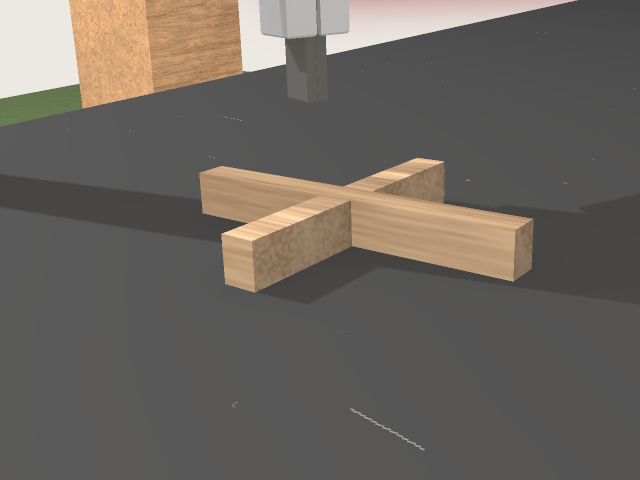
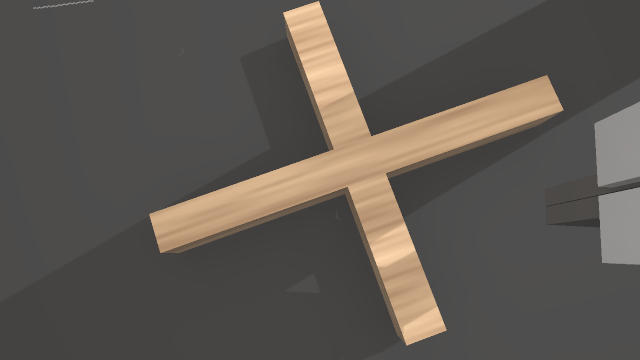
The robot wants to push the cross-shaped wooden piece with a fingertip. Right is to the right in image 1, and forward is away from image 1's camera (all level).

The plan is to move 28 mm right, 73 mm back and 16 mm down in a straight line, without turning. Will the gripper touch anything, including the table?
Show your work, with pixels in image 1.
Path of the gripper's tip: (307, 98) to (374, 165)
Height above the table: 50 mm to 34 mm
Nothing is in the way.
Answer: No
